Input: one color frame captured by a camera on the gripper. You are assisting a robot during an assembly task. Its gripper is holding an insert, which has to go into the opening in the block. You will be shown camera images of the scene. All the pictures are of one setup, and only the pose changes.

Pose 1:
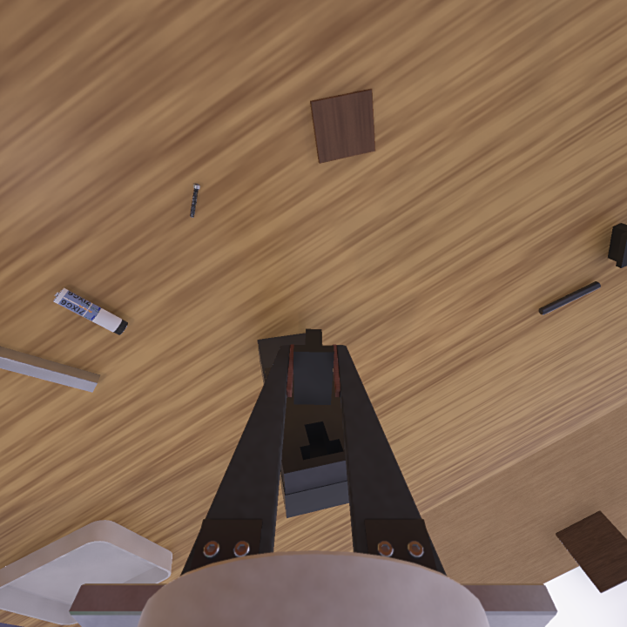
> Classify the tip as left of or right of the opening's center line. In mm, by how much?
3.2 mm left
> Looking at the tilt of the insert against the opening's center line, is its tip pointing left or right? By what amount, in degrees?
1.2° left
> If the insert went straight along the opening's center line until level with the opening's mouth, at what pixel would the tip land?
(312, 418)

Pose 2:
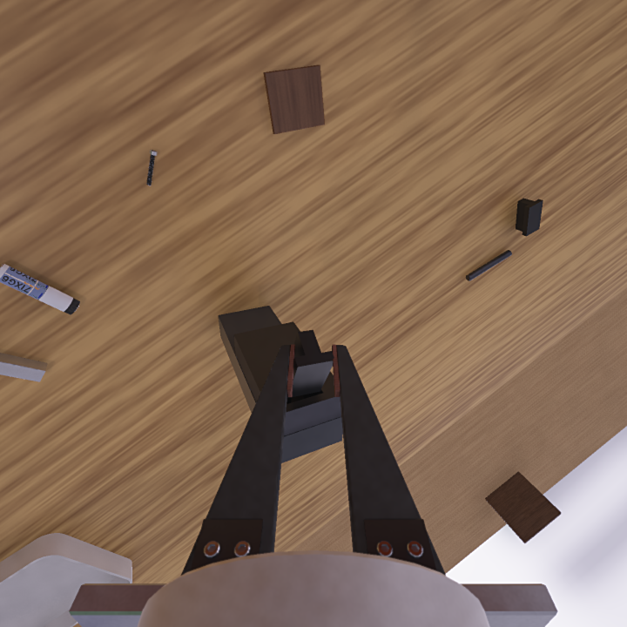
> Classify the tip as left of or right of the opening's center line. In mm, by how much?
0.4 mm right
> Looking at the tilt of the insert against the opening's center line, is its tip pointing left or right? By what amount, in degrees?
9.0° left
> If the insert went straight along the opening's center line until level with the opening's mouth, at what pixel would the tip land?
(299, 386)

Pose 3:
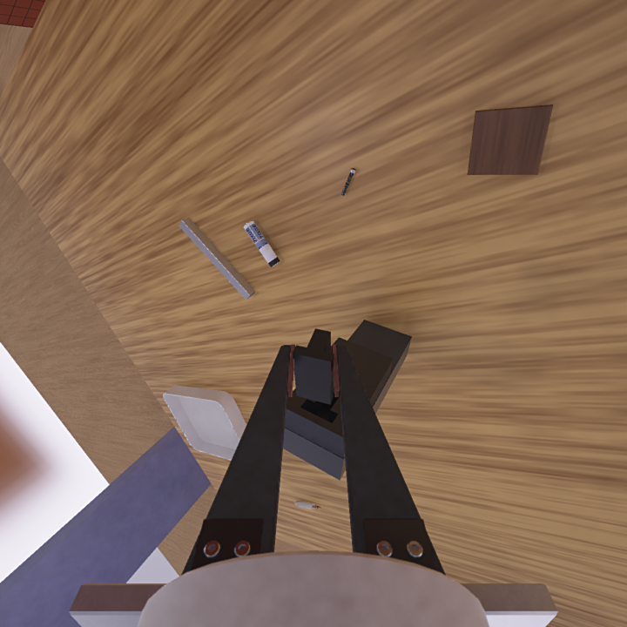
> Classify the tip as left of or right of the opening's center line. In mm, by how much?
4.3 mm left
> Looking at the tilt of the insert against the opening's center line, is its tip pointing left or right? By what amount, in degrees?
4.1° right
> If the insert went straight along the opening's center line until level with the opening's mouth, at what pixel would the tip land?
(315, 414)

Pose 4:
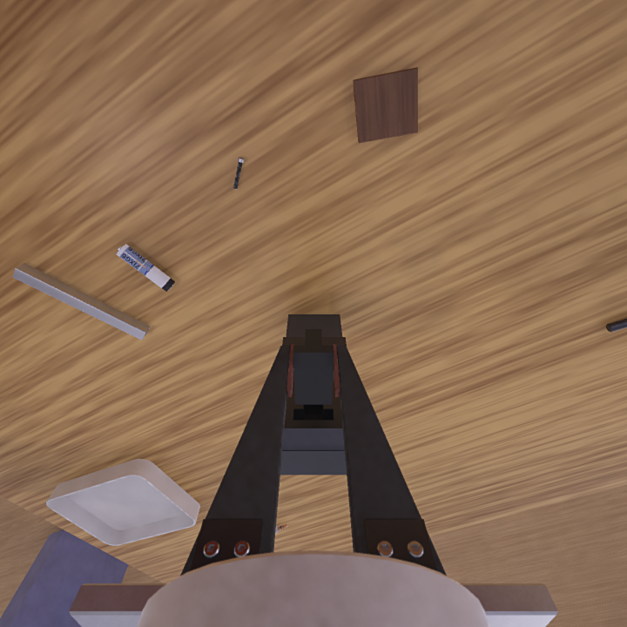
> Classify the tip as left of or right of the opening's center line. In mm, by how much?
0.0 mm
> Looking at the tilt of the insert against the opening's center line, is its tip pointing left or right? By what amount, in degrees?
0.0°
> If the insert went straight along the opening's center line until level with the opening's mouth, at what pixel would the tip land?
(313, 404)

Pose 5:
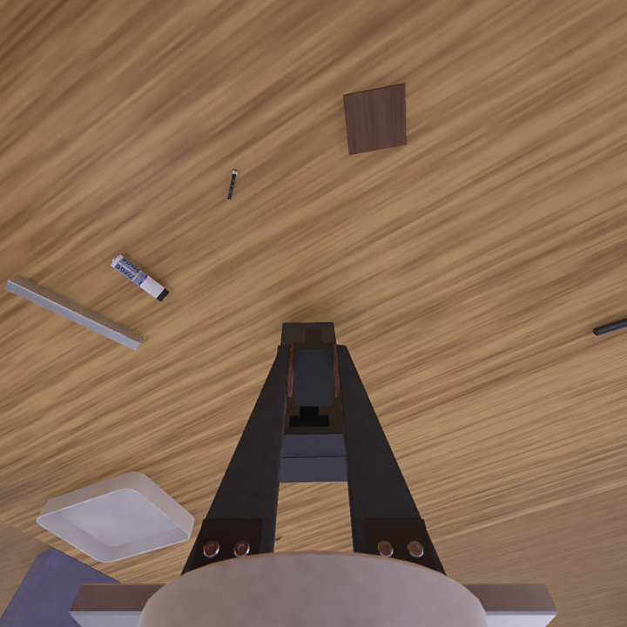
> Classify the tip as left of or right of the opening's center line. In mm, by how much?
2.2 mm right
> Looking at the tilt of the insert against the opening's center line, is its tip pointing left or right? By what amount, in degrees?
0.5° left
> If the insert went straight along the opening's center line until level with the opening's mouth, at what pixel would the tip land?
(313, 414)

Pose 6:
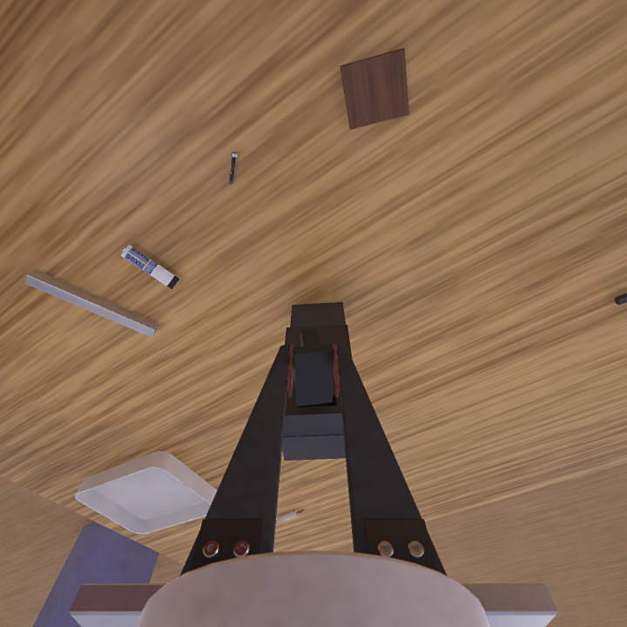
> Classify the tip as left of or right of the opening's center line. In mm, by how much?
2.8 mm left
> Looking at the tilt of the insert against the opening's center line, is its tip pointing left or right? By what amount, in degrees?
3.7° left
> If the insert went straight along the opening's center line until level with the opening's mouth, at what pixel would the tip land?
(312, 402)

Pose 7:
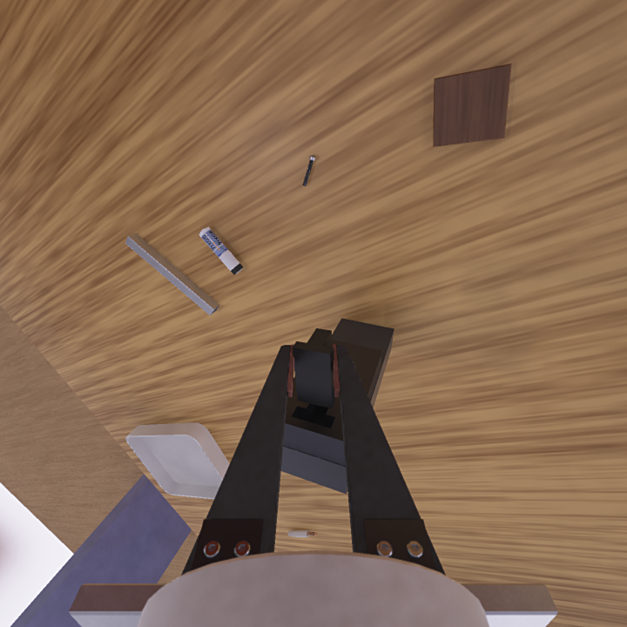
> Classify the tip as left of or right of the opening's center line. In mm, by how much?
1.2 mm right
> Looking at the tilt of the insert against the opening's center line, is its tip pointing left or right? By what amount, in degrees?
3.7° right
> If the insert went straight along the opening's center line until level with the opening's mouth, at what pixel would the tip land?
(320, 401)

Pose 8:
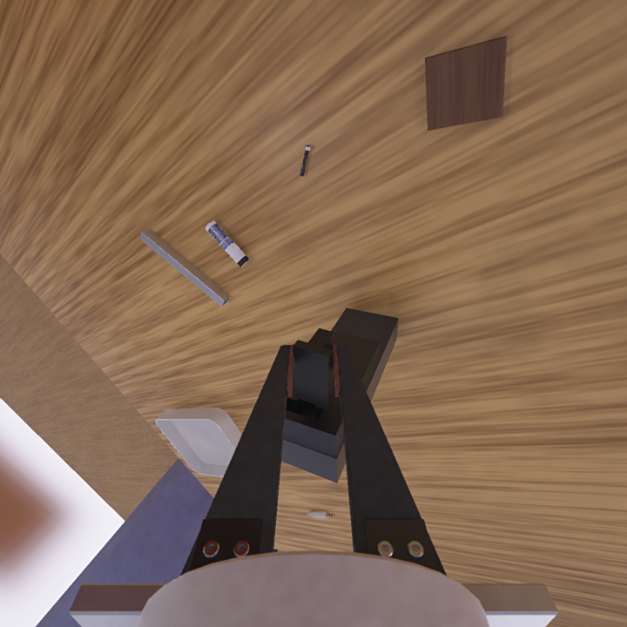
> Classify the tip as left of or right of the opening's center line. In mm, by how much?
6.0 mm right
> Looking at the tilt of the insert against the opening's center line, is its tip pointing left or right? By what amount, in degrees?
3.0° left
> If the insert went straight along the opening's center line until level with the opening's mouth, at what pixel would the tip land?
(318, 398)
